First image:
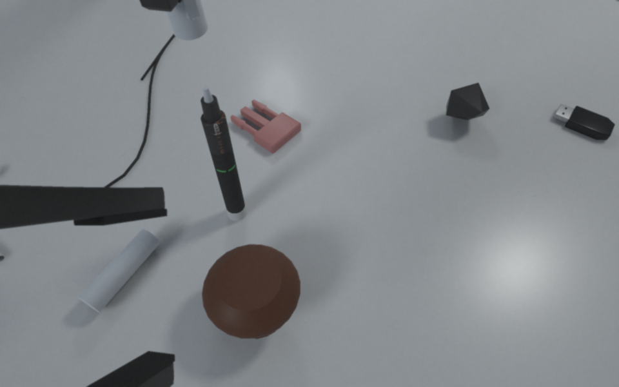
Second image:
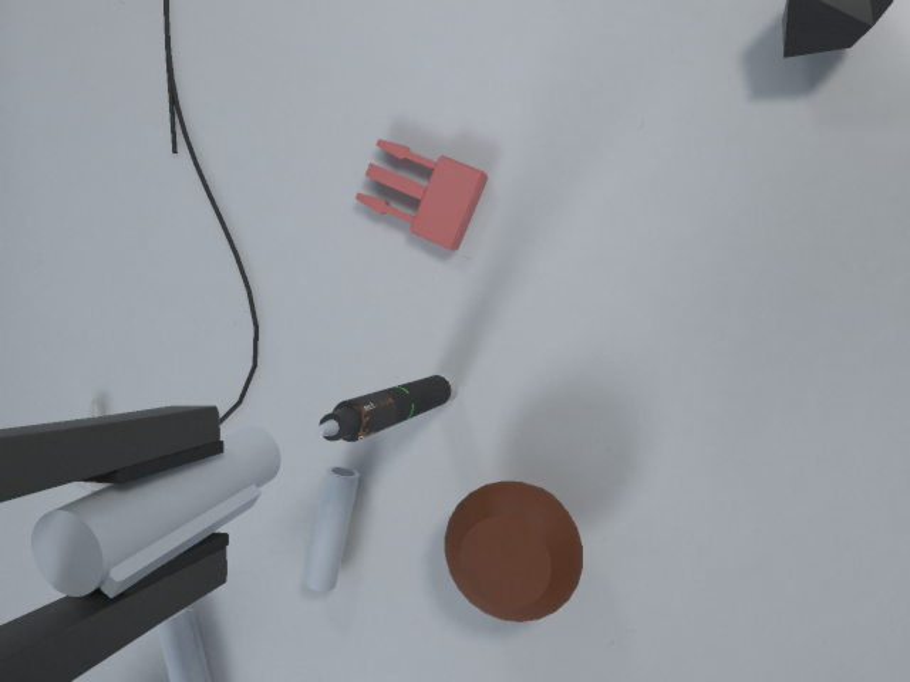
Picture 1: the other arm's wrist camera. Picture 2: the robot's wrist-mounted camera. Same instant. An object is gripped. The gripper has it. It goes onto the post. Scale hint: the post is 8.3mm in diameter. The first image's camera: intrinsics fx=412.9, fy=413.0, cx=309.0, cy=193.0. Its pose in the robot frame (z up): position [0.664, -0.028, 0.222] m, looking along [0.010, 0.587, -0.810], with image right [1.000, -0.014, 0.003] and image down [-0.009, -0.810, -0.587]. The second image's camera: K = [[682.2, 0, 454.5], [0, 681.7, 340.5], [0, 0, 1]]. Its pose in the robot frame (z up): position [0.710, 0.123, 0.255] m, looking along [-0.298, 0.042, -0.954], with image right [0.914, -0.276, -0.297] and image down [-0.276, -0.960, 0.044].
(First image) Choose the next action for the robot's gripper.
Swing the object's back end 3° to the right and 5° away from the viewer, pivoting on its leading end. Then guide it straight on.
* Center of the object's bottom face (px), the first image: (190, 29)
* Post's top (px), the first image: (205, 87)
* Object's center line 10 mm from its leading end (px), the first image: (183, 5)
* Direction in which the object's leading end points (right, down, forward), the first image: [0.02, 0.50, 0.86]
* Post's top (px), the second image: (319, 431)
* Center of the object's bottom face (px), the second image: (253, 454)
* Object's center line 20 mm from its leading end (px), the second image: (192, 487)
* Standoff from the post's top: 29 mm
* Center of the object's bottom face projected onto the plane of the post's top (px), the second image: (319, 431)
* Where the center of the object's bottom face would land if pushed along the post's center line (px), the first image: (205, 88)

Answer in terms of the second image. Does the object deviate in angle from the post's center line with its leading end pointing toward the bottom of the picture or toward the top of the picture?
Up

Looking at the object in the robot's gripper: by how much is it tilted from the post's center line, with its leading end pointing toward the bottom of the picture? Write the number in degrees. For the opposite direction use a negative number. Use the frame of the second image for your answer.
-5
